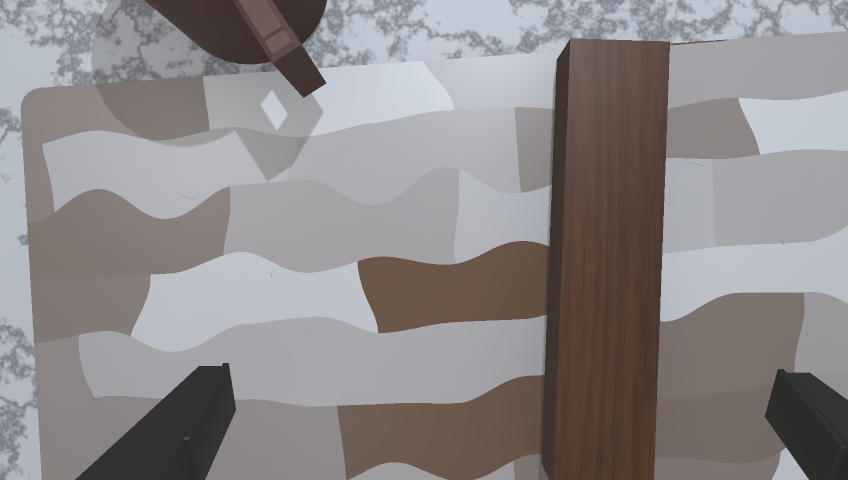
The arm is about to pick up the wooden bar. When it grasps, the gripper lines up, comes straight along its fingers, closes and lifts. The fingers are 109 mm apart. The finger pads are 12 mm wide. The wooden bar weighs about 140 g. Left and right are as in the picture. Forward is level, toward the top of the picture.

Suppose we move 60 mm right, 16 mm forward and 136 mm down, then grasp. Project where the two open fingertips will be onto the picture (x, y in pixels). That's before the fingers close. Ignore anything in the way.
[480, 277] and [743, 279]

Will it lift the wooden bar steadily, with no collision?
Yes
